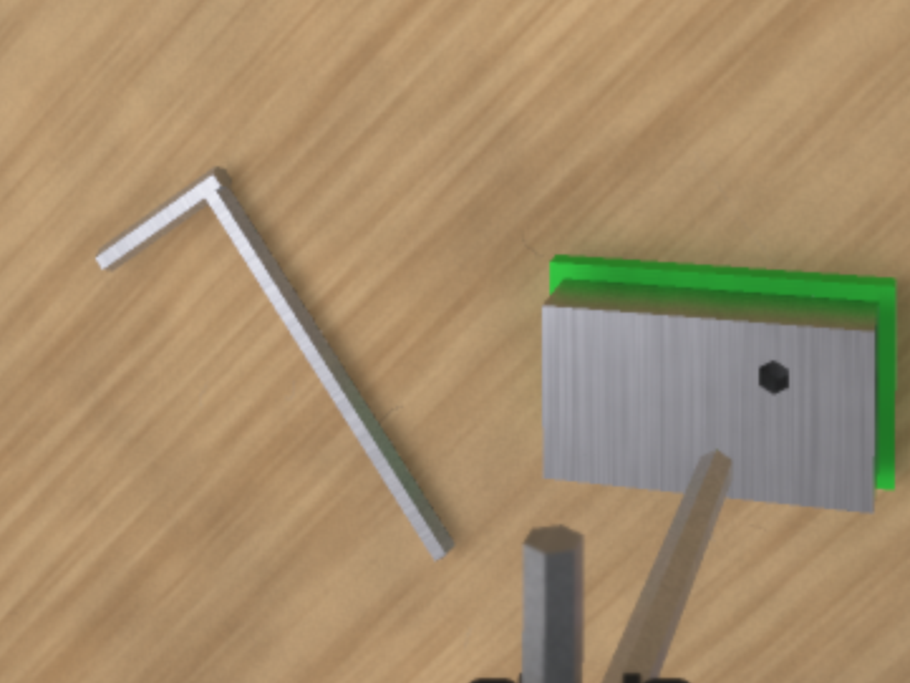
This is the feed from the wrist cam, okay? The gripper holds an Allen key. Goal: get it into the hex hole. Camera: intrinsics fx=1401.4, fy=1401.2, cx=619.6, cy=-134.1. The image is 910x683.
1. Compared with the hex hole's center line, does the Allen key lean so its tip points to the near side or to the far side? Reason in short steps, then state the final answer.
If it were straight, the Allen key would be seen about 27° from end-on
It's seen about 25° from end-on
Its tail end leans 27 - 25 = 2° to the near side, so its tip points to the far side
Answer: far side

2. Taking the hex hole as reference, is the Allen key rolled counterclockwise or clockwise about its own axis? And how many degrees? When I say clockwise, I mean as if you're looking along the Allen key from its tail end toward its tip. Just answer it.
0 deg
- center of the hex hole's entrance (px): [773, 377]
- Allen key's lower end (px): [716, 466]
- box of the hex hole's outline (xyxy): [758, 360, 789, 394]
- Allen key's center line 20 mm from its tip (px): [687, 538]
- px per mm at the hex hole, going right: 6.7
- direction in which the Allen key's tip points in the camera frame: [0.24, -0.01, 0.97]
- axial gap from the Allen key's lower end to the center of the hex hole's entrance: 30.8 mm
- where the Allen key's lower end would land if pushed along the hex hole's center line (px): [748, 374]
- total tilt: 2 deg
